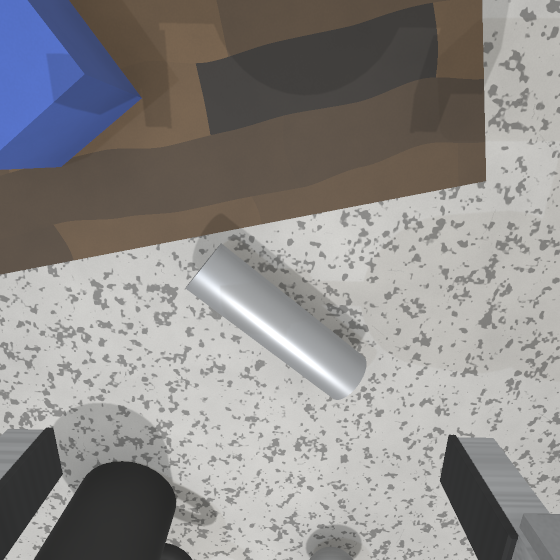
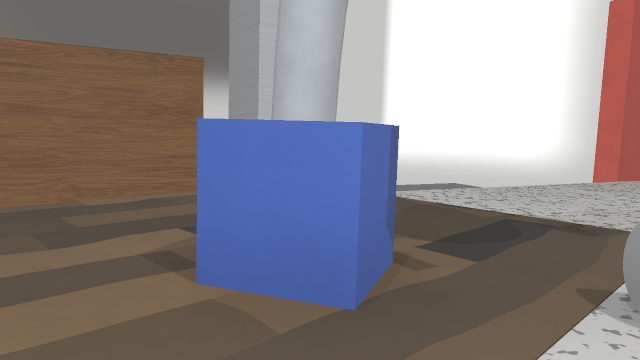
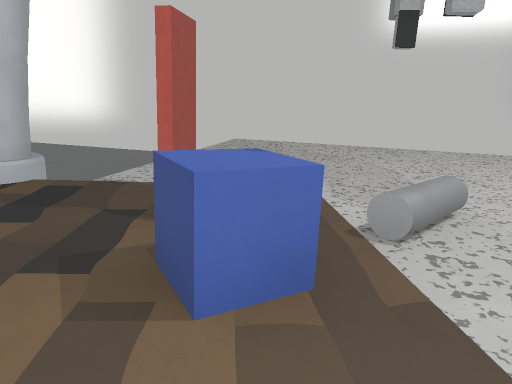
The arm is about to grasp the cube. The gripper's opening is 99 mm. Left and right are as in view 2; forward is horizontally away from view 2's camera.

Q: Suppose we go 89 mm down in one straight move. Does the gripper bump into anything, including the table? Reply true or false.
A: false
